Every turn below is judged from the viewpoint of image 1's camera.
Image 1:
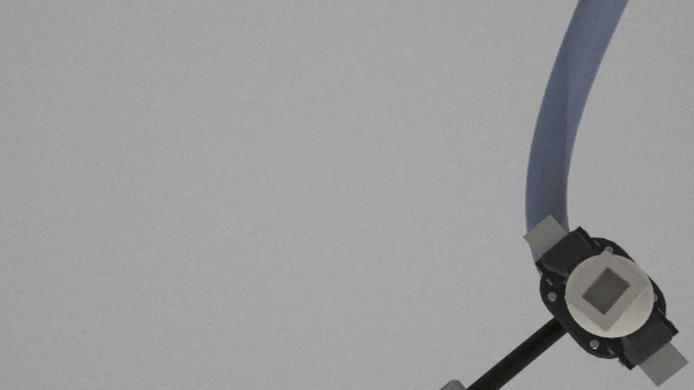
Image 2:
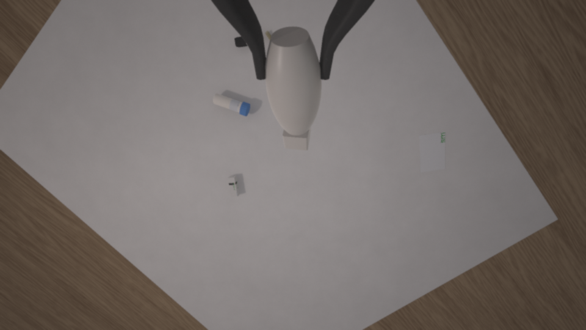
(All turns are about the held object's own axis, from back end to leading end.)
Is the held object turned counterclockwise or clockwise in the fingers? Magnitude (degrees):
Counterclockwise, 10°
